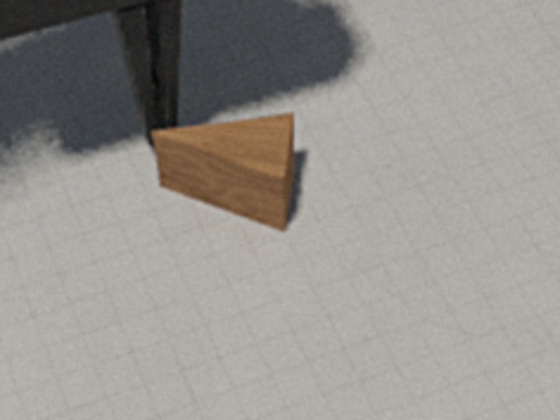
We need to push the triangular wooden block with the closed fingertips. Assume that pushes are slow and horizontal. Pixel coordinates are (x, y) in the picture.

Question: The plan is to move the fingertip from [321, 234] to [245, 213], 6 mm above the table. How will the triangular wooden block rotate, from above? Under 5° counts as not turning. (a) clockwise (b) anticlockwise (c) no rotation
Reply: a

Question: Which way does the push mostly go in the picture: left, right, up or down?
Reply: left
